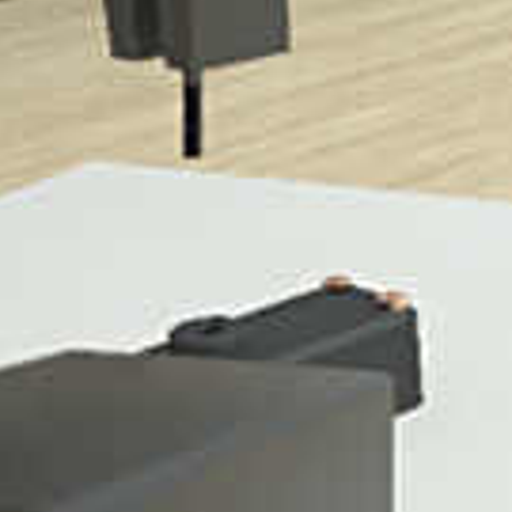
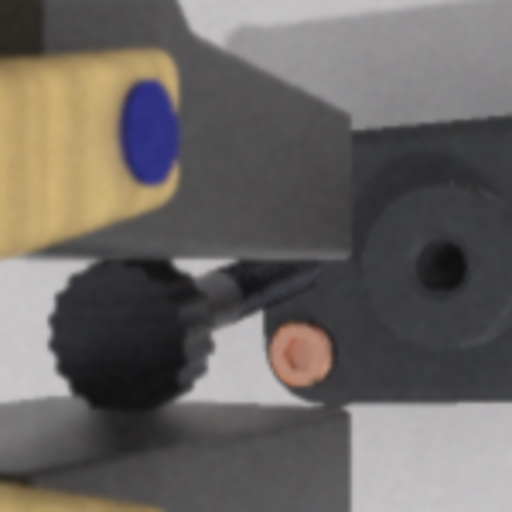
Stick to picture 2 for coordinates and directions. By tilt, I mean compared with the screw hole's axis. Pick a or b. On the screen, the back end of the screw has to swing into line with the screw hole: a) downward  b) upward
b
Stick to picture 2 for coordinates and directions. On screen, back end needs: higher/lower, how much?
Higher, 9°
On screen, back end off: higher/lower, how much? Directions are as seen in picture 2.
Lower, 9°
